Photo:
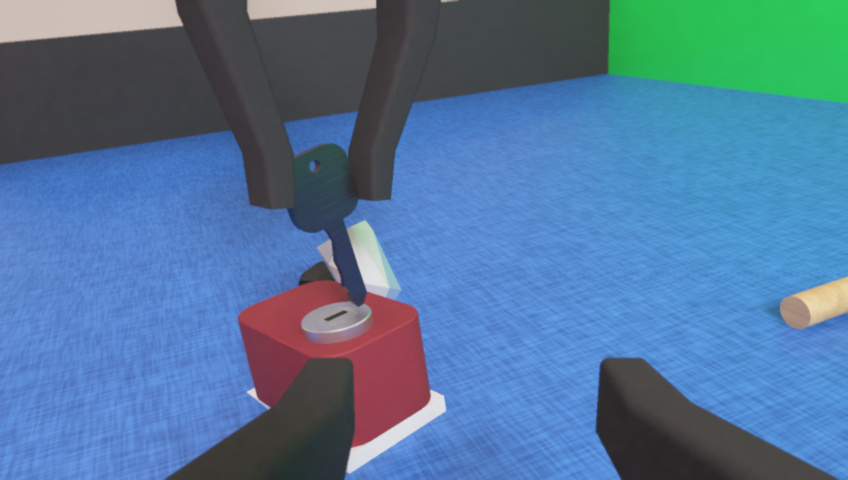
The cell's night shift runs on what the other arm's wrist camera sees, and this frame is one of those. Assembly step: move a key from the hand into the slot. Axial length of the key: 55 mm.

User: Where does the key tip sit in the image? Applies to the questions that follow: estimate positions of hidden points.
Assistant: x=359, y=304

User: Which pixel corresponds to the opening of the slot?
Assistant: x=336, y=315

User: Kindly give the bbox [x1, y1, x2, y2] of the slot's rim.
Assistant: [323, 310, 348, 321]

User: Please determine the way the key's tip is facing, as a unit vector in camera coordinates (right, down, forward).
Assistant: [0.24, 0.88, 0.40]

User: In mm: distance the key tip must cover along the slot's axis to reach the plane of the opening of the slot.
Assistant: 1 mm

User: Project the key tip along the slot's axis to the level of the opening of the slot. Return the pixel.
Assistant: x=359, y=308

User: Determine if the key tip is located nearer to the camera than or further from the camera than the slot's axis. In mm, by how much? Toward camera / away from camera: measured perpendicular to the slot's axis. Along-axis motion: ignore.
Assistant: further, 2 mm

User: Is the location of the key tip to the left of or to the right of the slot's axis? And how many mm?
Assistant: right, 8 mm

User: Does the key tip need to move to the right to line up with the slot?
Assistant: no

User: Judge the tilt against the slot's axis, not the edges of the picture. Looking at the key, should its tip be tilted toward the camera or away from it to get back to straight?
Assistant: toward

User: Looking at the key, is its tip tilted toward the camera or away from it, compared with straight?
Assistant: away

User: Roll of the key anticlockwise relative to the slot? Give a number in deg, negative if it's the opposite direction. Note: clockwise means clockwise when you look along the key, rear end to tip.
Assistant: 0

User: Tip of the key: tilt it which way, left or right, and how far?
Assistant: 7° to the left

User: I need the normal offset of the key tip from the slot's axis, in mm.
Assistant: 8 mm
